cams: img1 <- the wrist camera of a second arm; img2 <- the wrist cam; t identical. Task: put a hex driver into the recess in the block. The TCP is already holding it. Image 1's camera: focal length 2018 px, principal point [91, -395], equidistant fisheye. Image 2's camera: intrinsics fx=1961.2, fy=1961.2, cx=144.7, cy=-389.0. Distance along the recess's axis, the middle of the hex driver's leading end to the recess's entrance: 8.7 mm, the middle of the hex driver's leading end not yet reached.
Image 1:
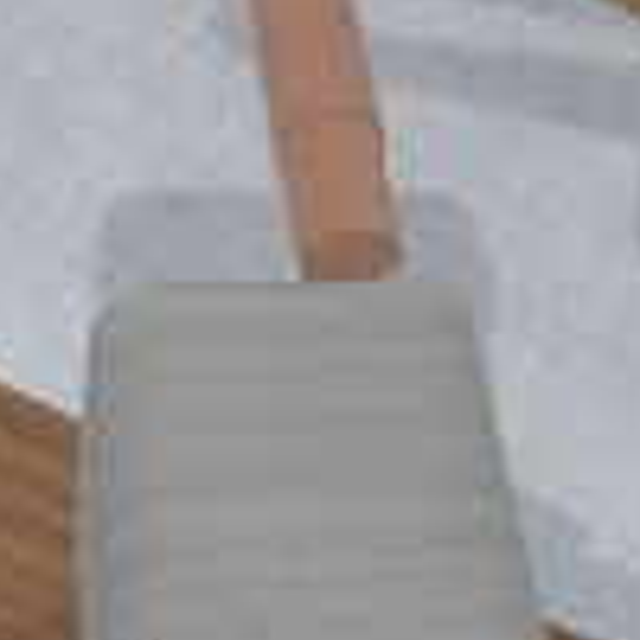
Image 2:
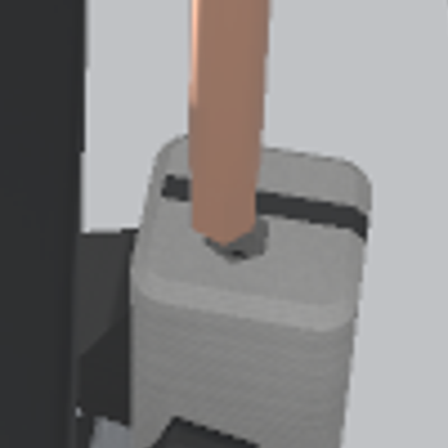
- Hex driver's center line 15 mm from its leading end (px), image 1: [320, 98]
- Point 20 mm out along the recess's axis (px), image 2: [242, 120]
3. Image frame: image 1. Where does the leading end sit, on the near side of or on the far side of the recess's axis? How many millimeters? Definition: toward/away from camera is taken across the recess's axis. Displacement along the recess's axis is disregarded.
0.2 mm to the near side
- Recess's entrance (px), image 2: [237, 233]
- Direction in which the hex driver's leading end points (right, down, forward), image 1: [0.04, 0.49, -0.87]
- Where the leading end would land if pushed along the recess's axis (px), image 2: [220, 263]
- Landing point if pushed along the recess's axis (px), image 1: [370, 365]
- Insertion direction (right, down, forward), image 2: [0.00, 0.78, 0.63]
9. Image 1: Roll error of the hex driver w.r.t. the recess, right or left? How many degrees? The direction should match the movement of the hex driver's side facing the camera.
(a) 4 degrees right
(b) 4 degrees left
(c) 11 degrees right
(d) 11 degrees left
c
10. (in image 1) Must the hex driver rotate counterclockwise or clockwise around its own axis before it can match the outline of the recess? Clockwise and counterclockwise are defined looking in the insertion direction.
Clockwise
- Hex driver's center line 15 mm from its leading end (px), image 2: [225, 129]
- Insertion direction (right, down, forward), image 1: [0.04, 0.49, -0.87]
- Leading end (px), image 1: [351, 260]
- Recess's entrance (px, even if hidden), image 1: [301, 380]
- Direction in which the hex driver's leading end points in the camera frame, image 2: [0.00, 0.78, 0.63]
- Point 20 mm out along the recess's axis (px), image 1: [266, 149]
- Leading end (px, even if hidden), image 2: [222, 216]
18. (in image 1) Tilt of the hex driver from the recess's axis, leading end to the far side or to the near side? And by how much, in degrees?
0 degrees
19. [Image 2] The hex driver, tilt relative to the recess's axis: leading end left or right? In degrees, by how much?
0 degrees
